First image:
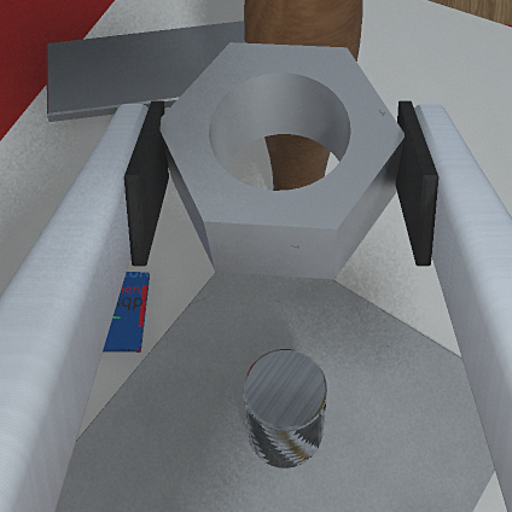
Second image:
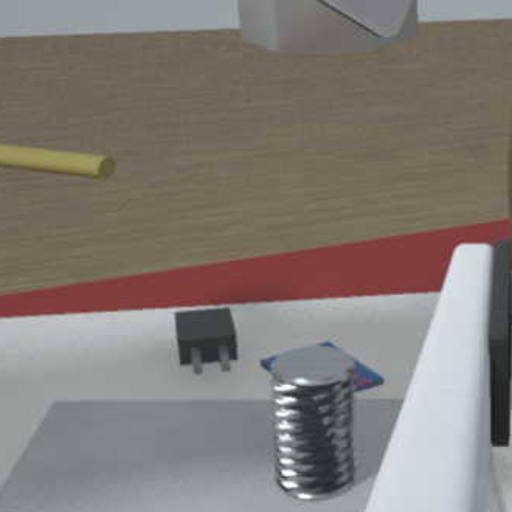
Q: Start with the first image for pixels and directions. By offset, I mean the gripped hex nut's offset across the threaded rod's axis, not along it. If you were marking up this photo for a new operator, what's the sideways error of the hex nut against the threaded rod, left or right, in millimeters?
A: Left, 1 mm
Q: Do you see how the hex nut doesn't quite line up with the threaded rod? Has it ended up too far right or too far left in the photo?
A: It's ended up too far left.
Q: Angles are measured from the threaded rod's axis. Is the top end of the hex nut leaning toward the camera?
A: Yes
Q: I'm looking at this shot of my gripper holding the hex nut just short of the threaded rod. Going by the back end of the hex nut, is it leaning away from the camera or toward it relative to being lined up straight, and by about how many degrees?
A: Toward the camera, 3°
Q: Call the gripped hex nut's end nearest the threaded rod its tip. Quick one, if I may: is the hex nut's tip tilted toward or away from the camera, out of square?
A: Away
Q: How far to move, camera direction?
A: 7 mm toward the camera.
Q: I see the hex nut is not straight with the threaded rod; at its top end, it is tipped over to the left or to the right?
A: It is tipped to the left.
